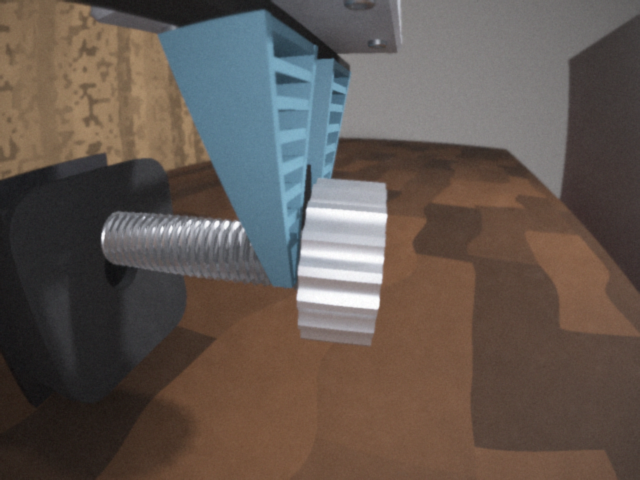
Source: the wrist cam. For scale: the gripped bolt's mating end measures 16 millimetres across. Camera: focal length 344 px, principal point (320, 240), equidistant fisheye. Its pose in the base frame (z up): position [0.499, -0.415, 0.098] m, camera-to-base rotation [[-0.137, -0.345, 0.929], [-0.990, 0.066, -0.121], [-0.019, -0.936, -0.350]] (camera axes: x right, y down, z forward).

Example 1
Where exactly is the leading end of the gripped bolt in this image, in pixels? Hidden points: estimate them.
(117, 237)
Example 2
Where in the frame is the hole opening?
(122, 265)
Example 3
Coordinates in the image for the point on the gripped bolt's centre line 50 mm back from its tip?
(278, 255)
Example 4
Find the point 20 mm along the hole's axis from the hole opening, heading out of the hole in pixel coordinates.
(163, 272)
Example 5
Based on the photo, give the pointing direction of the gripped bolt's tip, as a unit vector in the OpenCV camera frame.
[-0.99, -0.09, 0.12]
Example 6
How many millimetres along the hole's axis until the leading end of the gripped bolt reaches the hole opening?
13.5 mm
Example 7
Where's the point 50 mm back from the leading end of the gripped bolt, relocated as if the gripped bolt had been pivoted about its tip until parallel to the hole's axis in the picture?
(271, 251)
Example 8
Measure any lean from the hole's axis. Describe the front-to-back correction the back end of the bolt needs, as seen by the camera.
Leaning toward the camera
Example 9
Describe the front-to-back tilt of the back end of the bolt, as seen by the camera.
Leaning away from the camera
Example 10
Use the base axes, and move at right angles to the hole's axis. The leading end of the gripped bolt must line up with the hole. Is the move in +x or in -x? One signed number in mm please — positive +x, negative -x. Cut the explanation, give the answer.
10.1
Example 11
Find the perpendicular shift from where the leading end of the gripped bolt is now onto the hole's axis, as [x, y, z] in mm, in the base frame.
[10.1, -4.0, -15.5]
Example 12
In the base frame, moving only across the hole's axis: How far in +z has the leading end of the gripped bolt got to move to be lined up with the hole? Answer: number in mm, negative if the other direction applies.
-15.5
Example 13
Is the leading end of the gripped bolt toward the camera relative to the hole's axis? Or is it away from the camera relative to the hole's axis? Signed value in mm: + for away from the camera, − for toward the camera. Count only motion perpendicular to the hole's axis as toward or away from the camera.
-16.7
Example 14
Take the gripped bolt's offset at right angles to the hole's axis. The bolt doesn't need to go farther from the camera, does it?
Yes, it does.
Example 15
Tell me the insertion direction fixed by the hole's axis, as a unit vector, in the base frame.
[0.37, 0.93, 0.00]
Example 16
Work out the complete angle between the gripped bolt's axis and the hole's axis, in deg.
7°
